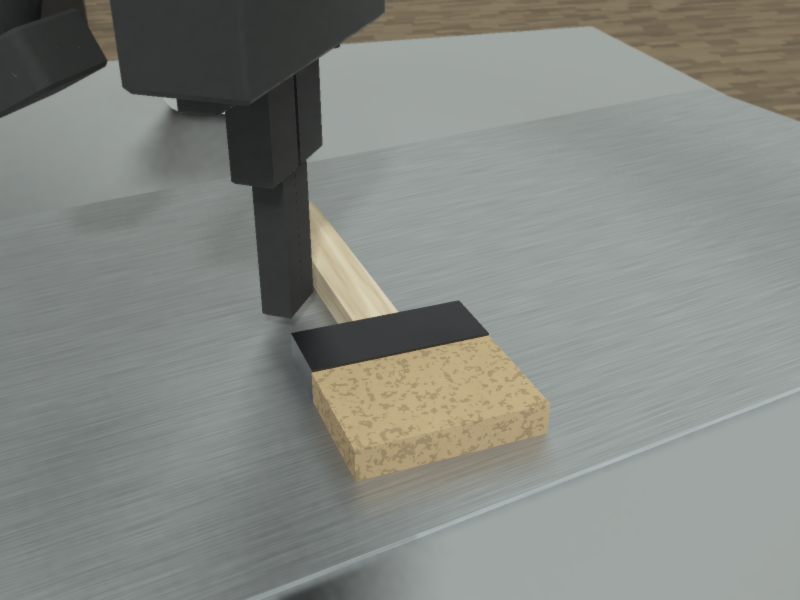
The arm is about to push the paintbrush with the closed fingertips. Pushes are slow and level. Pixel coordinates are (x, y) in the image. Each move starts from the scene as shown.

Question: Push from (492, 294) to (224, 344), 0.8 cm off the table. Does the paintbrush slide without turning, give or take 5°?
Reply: No

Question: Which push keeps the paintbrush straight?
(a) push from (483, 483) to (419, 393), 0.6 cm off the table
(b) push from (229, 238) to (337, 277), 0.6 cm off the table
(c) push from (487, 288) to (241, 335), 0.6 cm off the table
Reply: (a)

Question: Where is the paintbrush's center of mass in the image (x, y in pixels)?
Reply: (380, 335)
